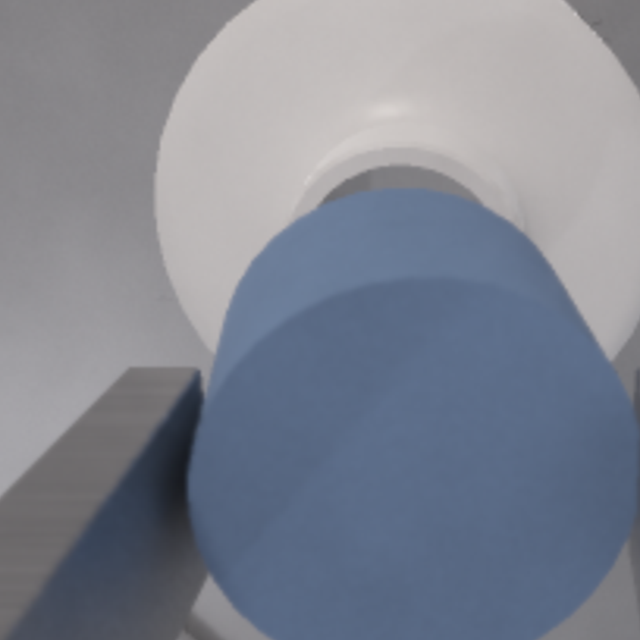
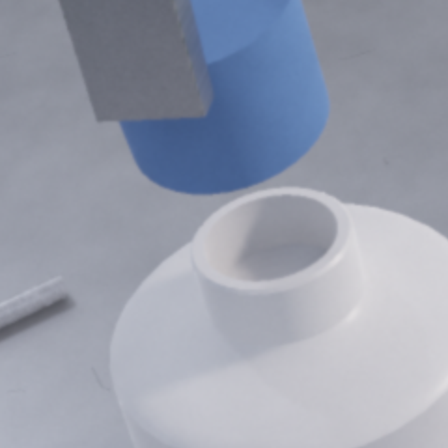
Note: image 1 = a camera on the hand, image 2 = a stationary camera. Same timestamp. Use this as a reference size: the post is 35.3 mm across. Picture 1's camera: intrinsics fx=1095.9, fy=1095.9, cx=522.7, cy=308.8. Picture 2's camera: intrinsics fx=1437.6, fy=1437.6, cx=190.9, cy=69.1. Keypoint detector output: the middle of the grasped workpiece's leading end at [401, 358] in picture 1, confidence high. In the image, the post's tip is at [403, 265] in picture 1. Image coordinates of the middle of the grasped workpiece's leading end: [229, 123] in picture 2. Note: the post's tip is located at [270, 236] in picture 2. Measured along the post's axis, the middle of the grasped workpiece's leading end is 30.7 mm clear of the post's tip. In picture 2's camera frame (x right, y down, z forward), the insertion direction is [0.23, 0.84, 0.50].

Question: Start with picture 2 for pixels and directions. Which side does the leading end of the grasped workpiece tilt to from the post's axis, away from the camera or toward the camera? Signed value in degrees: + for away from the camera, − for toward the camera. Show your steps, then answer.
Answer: Leading end at [229, 123]
20 mm back along its center line: [202, 46]
If it were straight, that would be at [207, 38]
The difference has a component of 6.0 px toward the camera
At about 2.51 px/mm, that's 6.0 / 2.51 = 2.4 mm
Its back end leans asin(2.4 / 20) = 7° that way, so its leading end points away from the camera
Answer: 7

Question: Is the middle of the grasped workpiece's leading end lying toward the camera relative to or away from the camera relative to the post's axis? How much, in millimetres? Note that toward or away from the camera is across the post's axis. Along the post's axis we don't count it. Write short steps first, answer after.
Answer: Picture 2: leading end at [229, 123], post at [270, 236]
Picture 1: leading end at [401, 358], post at [403, 265]
Let g be the gap along the axis, d the offset away from picture 2's camera, and s the offset to the right in picture 2
s ≈ -2.3 mm
In picture 2 it looks 23.8 mm out along the axis: 0.8 g + 0.6 d = 23.8
In picture 1 it looks 2.3 mm across the axis (right is positive): -0.81 d - 0.58 s = 2.3
Solving: g = 30.6 mm, d = -1.2 mm
Answer: 1.2 mm toward

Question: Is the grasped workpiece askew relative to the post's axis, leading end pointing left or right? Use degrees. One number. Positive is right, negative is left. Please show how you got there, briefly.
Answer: Leading end at [229, 123]
20 mm back along its center line: [202, 46]
If it were straight, that would be at [207, 38]
The difference has a component of 6.5 px left
At about 5.2 px/mm, that's 6.5 / 5.2 = 1.2 mm
Its back end leans asin(1.2 / 20) = 3° that way, so its leading end points right
Answer: 3
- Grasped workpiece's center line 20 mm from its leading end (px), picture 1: [414, 437]
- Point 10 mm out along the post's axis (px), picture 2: [260, 198]
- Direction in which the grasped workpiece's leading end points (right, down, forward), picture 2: [0.27, 0.76, 0.59]
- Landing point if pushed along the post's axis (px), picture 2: [260, 242]
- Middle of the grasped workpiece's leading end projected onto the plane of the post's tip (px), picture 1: [417, 276]
